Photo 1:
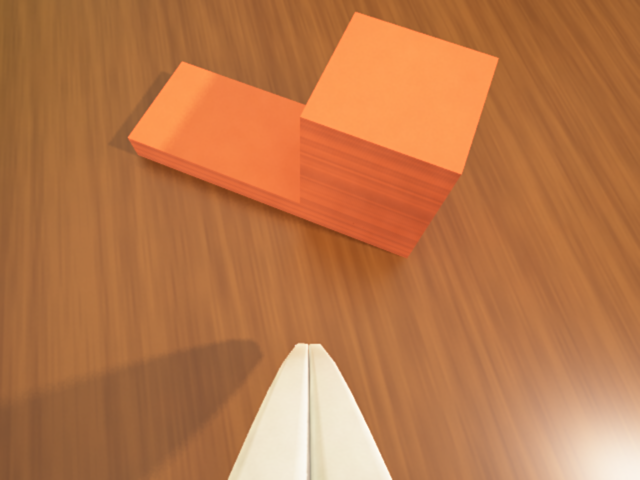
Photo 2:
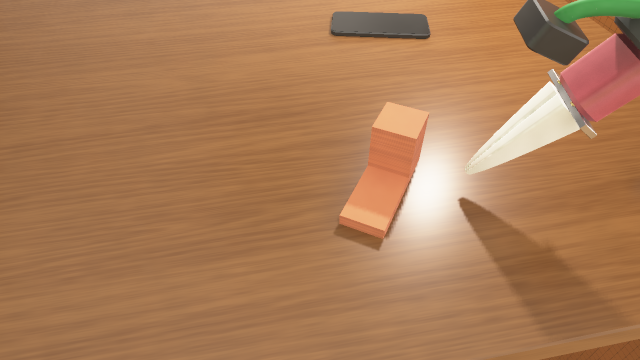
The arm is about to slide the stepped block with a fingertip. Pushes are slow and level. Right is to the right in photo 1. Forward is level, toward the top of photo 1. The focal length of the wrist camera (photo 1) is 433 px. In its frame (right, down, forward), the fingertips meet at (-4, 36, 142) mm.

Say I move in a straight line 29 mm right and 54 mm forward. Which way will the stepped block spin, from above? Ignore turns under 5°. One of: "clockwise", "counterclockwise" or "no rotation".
counterclockwise

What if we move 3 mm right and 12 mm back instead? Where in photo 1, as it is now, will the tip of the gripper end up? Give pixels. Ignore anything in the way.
(318, 389)

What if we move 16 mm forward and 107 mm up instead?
(325, 58)

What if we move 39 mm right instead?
(426, 351)

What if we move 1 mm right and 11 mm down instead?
(310, 355)

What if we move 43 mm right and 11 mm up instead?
(448, 345)
